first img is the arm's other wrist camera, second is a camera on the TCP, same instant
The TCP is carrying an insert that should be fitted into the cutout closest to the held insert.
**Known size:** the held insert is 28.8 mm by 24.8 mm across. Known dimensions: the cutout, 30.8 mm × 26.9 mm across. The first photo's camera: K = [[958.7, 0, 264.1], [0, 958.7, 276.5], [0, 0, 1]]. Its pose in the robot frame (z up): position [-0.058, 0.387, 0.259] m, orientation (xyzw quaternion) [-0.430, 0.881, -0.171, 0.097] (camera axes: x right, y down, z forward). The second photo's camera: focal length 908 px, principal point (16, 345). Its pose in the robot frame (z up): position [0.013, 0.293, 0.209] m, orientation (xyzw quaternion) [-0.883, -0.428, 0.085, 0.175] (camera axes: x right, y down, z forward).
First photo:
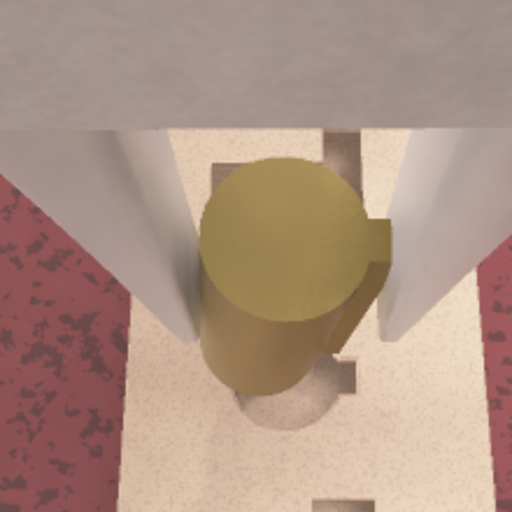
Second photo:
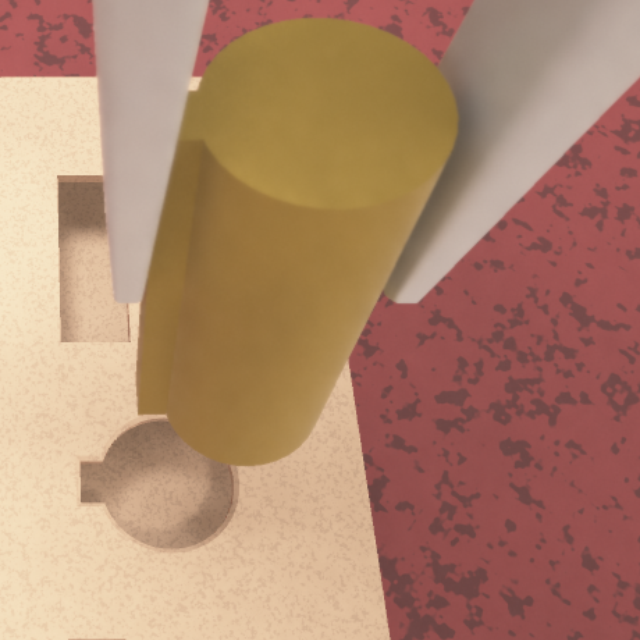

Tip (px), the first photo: (259, 337)
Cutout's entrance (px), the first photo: (286, 376)
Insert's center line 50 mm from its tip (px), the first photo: (278, 266)
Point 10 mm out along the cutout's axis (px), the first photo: (286, 364)
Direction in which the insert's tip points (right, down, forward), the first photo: [-0.06, 0.28, 0.96]
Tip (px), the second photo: (239, 393)
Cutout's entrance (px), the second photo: (167, 480)
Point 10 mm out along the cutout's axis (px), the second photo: (175, 467)
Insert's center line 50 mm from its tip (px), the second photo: (296, 199)
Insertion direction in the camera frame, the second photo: [0.00, 0.38, 0.92]
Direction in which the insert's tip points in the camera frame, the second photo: [0.09, 0.48, 0.87]
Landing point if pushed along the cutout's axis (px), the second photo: (193, 461)
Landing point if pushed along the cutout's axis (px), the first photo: (264, 391)
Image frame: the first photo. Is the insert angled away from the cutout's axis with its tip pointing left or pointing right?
Left
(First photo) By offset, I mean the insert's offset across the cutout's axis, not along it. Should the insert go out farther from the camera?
Yes
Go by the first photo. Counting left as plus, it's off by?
5.6 mm
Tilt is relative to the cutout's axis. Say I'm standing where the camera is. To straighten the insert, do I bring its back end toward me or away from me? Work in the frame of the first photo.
Away
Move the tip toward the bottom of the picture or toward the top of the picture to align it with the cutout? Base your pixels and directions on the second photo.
Down
